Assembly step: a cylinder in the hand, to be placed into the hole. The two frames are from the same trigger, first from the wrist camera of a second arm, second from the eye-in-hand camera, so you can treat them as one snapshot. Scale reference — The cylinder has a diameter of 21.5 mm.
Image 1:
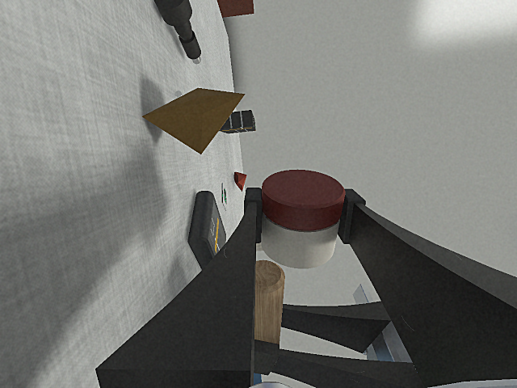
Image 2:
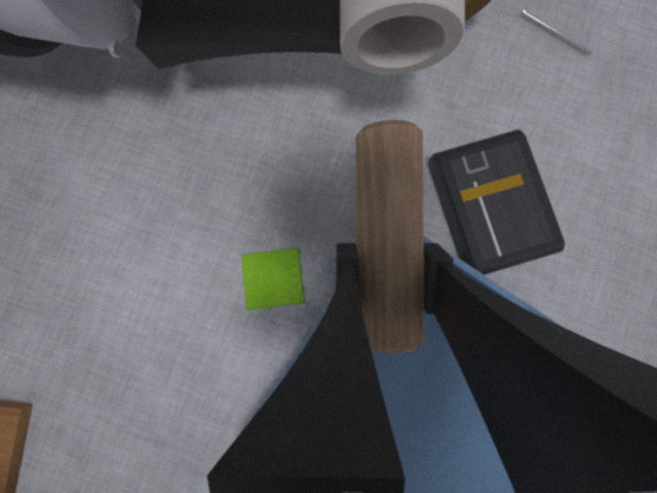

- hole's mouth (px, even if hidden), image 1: (296, 242)
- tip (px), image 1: (263, 272)
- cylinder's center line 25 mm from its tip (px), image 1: (262, 306)
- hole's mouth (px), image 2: (399, 45)
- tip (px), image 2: (388, 129)
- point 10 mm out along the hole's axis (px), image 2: (399, 81)
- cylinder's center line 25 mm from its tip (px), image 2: (389, 206)
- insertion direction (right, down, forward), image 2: [0.00, -1.00, -0.02]
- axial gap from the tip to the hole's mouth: 18.3 mm
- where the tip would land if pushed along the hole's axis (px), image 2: (388, 73)
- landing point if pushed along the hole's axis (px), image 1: (264, 243)

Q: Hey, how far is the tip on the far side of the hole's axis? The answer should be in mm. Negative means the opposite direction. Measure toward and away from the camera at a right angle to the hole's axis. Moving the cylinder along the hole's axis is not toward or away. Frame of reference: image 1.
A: -2.4

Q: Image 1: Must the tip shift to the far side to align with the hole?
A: yes

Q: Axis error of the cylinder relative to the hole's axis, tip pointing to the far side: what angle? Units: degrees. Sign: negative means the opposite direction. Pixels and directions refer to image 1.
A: 0
